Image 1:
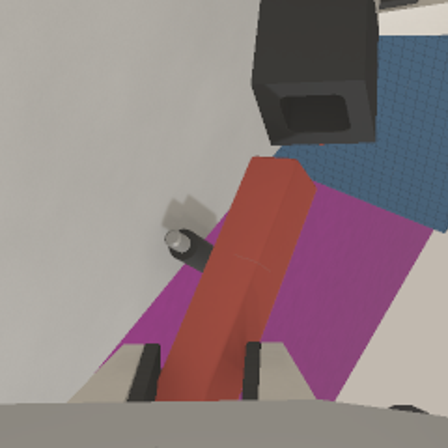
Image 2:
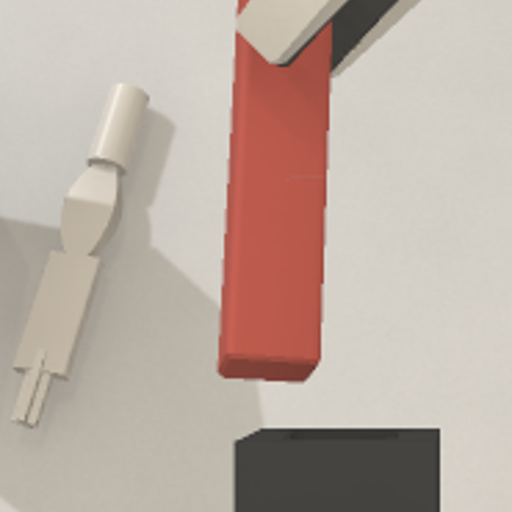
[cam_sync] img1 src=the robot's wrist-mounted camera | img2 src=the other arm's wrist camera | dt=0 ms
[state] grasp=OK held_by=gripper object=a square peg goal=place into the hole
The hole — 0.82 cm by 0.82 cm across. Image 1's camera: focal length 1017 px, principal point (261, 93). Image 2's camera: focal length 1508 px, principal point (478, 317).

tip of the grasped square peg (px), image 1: (284, 171)
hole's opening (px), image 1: (315, 114)
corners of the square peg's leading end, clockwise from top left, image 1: (250, 154), (297, 157), (319, 188), (272, 184)
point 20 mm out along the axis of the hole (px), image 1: (305, 258)
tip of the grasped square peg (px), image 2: (267, 371)
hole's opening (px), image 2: (343, 434)
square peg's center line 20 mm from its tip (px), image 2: (278, 127)
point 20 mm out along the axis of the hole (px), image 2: (343, 162)
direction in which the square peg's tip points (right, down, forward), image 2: [-0.01, 0.96, -0.27]
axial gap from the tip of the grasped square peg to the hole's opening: 4.5 mm
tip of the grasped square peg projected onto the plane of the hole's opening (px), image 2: (267, 430)
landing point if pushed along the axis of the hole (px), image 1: (287, 142)

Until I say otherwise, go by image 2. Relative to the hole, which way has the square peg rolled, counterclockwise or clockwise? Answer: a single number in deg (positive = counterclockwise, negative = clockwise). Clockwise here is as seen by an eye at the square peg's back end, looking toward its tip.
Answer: 15

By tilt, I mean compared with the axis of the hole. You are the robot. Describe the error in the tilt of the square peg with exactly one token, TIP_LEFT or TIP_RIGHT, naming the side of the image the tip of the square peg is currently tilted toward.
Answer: TIP_LEFT

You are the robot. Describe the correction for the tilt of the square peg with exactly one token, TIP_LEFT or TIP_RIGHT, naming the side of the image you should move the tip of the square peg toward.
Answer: TIP_RIGHT

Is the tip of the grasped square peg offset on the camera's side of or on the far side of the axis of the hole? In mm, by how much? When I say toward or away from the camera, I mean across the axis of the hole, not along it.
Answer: far side, 5.3 mm

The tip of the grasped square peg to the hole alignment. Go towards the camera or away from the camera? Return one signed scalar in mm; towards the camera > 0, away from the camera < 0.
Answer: 5.3

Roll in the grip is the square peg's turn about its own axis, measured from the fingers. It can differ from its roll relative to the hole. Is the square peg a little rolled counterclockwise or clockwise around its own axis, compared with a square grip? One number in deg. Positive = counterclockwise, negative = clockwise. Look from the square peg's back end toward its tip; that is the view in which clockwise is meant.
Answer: 25

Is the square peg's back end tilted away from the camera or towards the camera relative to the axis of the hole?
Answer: away

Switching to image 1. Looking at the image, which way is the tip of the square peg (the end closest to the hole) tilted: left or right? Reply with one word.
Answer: right

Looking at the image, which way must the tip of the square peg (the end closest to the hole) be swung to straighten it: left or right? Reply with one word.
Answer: left
